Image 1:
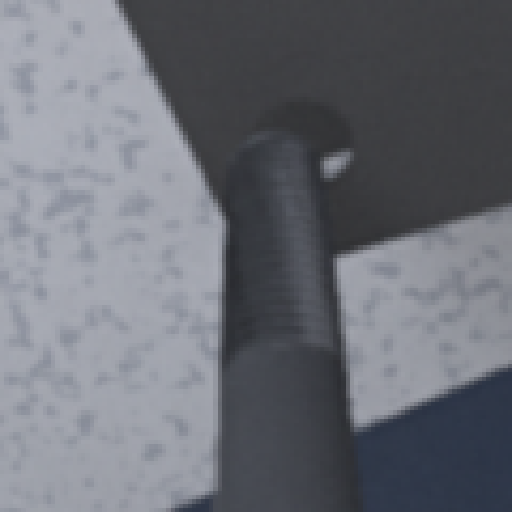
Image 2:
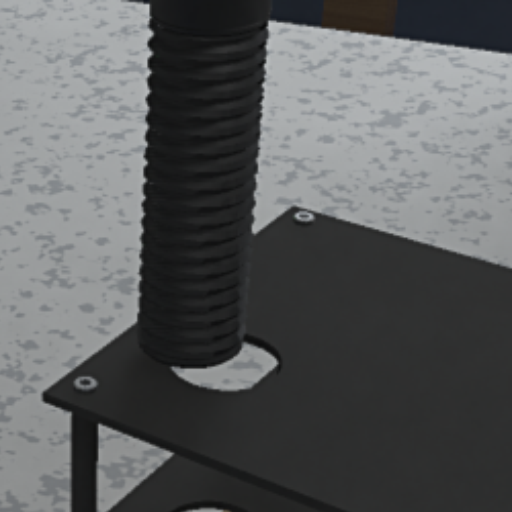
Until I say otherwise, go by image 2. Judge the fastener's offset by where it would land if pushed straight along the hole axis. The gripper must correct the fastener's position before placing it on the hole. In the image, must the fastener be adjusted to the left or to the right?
To the right
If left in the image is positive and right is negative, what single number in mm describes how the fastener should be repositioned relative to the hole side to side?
-6.5 mm
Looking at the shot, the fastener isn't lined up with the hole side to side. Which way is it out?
Left
